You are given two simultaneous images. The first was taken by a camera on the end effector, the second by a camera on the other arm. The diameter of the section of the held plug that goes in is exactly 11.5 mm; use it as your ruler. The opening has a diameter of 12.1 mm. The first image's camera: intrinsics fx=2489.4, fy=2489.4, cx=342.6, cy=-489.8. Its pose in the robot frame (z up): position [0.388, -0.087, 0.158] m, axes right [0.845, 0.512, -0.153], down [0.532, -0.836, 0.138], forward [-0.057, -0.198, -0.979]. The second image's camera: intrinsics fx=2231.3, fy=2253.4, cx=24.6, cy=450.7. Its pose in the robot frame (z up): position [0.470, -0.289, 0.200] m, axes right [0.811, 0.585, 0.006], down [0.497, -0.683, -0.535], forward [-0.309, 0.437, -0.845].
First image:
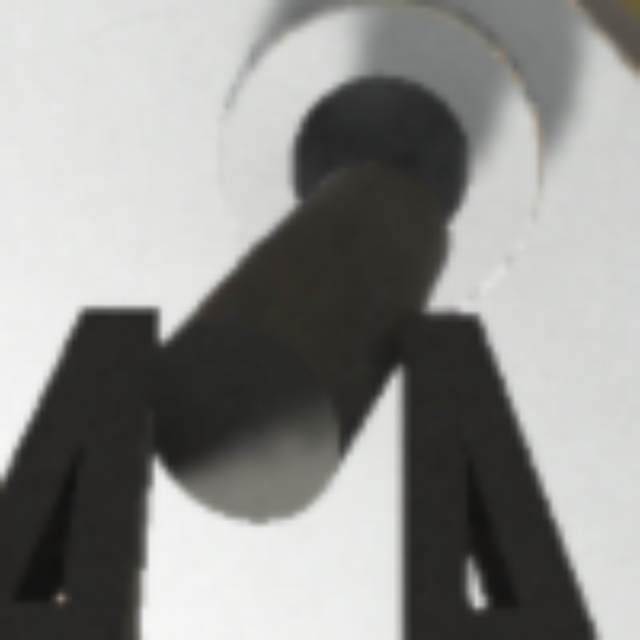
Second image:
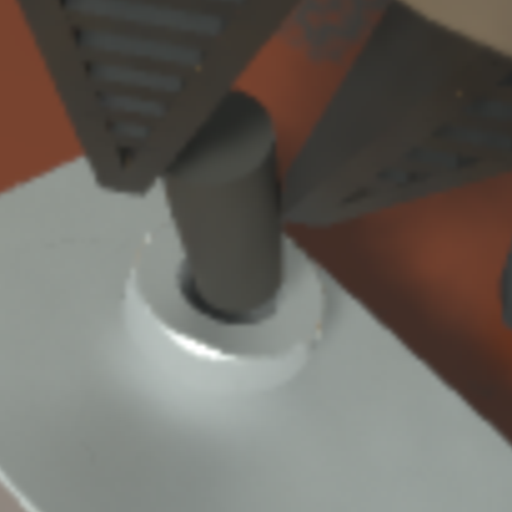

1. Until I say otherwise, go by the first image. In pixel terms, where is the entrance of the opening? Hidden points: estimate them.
x=380, y=165

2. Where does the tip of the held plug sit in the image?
x=380, y=230

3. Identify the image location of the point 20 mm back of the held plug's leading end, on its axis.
x=266, y=385

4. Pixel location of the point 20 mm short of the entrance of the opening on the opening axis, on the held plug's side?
x=383, y=256

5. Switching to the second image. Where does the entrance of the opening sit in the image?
x=230, y=284

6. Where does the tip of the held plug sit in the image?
x=239, y=275

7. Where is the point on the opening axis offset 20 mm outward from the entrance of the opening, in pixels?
x=274, y=151

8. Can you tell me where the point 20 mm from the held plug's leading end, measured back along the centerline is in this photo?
x=218, y=161

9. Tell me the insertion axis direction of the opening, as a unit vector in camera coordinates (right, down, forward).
[-0.16, 0.63, 0.76]

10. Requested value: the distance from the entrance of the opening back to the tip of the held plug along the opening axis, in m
0.005 m

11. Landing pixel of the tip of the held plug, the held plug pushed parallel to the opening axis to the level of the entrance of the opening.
x=230, y=304

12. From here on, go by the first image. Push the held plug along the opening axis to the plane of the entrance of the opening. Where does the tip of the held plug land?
x=379, y=210

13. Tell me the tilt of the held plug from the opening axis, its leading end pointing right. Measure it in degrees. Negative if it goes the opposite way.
20

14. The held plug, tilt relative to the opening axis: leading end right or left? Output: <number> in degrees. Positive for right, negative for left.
20

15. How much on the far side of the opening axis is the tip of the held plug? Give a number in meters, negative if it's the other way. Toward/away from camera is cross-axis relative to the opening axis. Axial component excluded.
0.003

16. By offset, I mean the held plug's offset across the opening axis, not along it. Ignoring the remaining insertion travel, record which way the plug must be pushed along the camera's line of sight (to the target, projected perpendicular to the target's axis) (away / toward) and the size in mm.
Toward, 3 mm

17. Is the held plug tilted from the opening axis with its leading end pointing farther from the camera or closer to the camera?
Closer

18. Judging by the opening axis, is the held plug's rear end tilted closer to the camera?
No

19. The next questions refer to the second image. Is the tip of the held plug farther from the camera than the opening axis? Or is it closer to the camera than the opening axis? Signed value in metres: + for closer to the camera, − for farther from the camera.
0.003

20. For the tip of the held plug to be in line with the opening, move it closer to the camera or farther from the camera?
Farther
